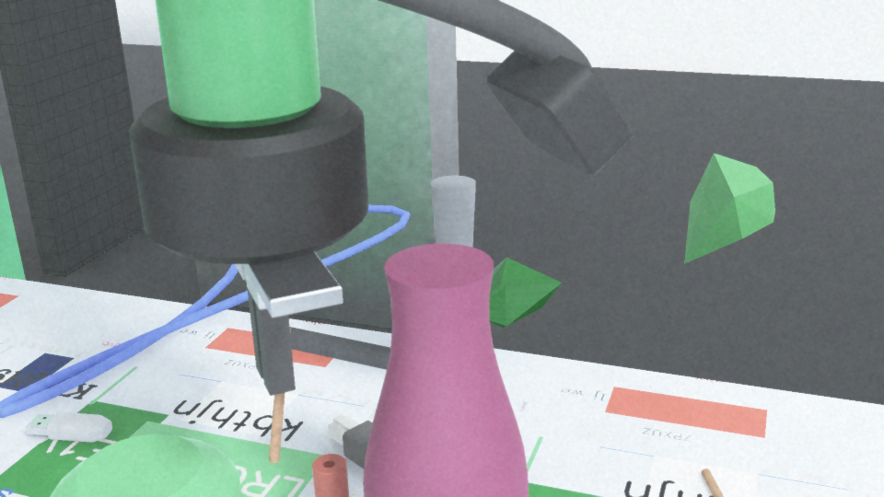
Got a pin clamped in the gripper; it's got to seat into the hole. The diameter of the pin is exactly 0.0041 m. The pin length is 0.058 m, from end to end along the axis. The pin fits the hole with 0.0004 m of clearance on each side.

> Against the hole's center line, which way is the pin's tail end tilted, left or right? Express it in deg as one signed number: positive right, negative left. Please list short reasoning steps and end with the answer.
Leading end at (274, 460)
20 mm back along its center line: (277, 416)
If it were straight, that would be at (269, 416)
The difference has a component of 8.7 px right
At about 2.64 px/mm, that's 8.7 / 2.64 = 3.3 mm
Its tail end leans asin(3.3 / 20) = 9° that way, so its leading end points left
Answer: 9

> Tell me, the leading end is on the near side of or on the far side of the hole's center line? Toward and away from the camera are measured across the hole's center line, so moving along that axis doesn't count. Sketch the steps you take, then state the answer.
Leading end at (274, 460), hole at (329, 463)
Gap along the axis ≈ 9.4 mm
Pushed straight in, it lands at (276, 479)
Its miss has a component of 9.1 px to the near side
Scale that way ≈ 1.48 px/mm
Offset = 9.1 / 1.48 = 6.1 mm
Answer: Near side

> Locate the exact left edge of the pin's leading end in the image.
(268, 459)

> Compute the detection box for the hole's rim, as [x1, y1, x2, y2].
[323, 459, 335, 467]

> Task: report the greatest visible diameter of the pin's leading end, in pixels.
11

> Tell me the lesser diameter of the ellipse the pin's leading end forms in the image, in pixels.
6

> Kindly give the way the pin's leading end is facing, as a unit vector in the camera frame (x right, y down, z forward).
[-0.13, 0.92, 0.36]

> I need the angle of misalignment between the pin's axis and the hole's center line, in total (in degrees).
9
